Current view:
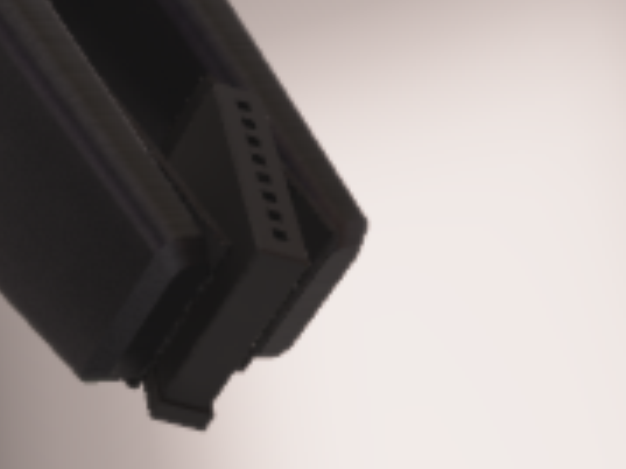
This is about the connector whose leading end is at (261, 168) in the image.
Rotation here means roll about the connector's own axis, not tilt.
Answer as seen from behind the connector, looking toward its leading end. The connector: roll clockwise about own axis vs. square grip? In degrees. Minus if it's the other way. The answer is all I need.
-27.1

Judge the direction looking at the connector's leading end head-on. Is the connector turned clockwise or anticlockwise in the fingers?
Clockwise

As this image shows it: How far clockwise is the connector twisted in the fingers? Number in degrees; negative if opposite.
27.1

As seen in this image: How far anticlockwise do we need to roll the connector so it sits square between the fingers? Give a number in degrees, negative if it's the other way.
27.1
